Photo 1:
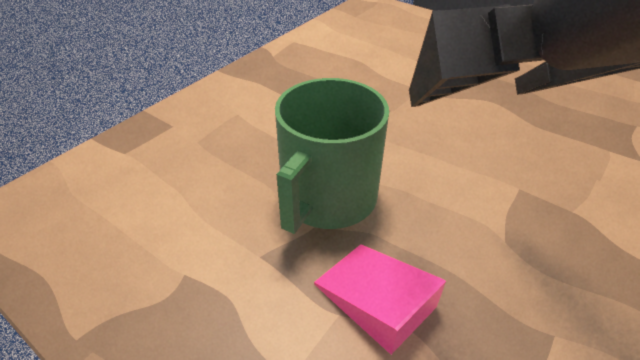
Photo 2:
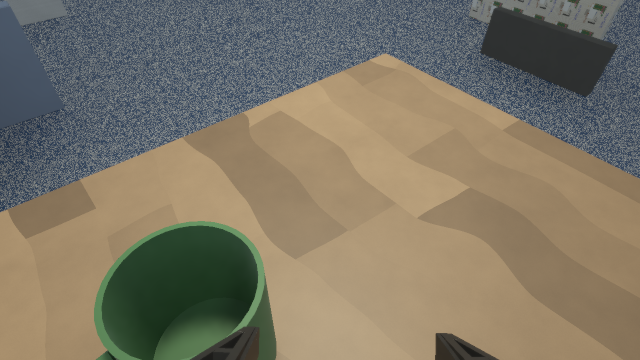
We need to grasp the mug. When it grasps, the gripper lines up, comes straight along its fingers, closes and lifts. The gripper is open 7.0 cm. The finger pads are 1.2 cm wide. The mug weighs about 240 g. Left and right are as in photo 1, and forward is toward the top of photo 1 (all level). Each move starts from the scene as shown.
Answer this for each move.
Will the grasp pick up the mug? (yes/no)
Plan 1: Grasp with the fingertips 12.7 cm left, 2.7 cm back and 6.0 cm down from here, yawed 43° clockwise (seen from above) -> yes
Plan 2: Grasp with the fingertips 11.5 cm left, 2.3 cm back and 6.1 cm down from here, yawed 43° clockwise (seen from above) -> yes
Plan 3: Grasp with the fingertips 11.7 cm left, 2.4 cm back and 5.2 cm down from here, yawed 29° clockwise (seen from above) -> yes
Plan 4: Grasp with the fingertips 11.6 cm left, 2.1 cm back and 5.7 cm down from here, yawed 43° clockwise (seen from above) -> yes
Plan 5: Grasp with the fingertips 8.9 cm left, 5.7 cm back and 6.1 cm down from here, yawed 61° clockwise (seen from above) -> no
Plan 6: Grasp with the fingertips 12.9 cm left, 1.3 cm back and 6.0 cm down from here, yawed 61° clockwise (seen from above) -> yes
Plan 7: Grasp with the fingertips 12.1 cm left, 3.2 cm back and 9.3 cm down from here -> yes
